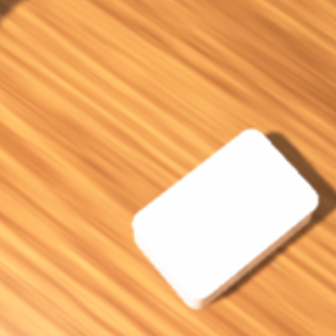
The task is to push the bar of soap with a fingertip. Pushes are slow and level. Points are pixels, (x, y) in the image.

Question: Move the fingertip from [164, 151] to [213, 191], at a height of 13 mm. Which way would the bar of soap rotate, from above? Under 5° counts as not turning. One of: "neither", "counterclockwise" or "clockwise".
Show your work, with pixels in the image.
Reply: In the image, it goes mostly right.
The center of mass is at [224, 218].
The push's line passes above the center of mass.
Pushing right, above the center of mass, turns it clockwise.
Answer: clockwise
